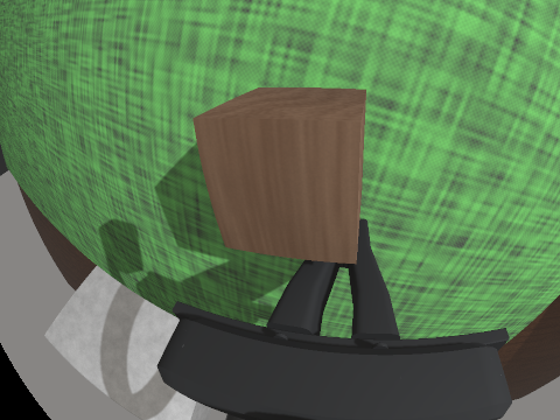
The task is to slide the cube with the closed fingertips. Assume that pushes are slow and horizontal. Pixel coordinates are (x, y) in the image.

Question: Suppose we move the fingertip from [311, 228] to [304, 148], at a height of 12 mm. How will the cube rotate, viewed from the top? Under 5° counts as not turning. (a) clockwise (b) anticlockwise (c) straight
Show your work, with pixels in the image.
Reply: In the image, it goes mostly up.
The center of mass is at [296, 163]. Projected to the push's height, it's at [305, 149].
The push's line passes through the center of mass.
Pushing up, through the center of mass, slides it with almost no turn.
Answer: c
